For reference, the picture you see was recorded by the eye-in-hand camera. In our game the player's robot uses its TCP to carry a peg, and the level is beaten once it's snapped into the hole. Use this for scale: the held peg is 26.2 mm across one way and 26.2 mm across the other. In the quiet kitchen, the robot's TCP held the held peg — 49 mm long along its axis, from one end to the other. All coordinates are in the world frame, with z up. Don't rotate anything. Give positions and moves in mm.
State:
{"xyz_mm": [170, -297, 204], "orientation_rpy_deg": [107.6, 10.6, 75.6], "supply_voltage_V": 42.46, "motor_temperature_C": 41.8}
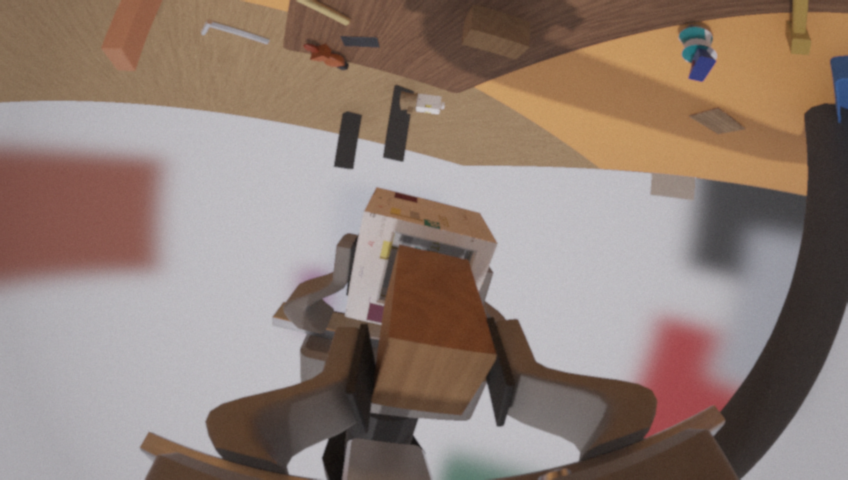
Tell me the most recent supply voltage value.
42.46 V
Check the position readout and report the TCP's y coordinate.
-297
